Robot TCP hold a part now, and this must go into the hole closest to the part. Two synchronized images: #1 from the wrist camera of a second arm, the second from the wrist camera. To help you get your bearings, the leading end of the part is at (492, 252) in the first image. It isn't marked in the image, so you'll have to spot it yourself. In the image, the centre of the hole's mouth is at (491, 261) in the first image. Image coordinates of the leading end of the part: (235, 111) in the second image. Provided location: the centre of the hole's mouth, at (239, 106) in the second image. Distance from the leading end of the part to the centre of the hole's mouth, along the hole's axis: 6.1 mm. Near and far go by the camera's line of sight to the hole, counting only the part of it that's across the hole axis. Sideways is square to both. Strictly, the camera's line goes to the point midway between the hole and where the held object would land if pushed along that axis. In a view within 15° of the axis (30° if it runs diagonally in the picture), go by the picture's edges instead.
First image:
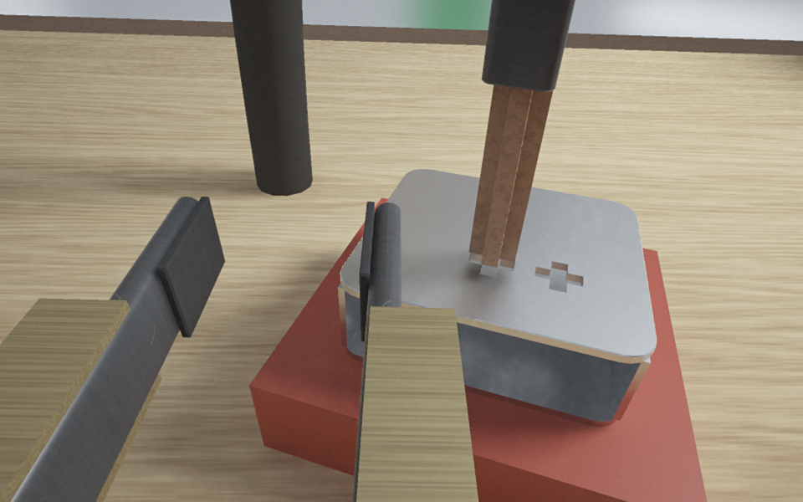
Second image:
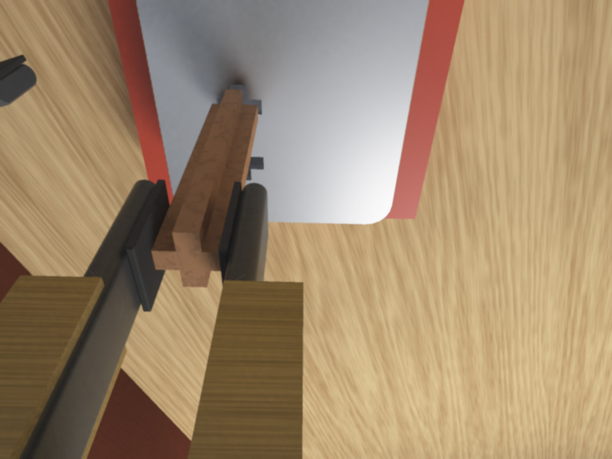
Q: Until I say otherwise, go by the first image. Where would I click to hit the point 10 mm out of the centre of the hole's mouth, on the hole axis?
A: (495, 244)

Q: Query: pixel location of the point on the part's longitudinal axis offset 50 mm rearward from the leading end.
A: (512, 148)

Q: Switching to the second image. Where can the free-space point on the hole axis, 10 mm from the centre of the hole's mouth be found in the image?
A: (236, 115)

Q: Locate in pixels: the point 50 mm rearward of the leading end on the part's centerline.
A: (218, 168)

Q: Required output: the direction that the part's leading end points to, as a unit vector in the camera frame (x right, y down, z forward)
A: [0.00, -0.62, 0.78]

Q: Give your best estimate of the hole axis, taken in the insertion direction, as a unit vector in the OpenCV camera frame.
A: [0.00, -0.62, 0.78]

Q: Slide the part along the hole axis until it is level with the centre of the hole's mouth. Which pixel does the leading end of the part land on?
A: (236, 106)

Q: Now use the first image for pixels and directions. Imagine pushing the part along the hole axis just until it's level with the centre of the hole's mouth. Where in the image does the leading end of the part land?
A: (490, 263)

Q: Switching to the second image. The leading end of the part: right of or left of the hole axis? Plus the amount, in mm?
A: left, 1 mm

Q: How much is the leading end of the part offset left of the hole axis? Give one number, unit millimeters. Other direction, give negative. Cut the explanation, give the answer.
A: 1

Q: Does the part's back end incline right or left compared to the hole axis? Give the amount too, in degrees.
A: 0 degrees
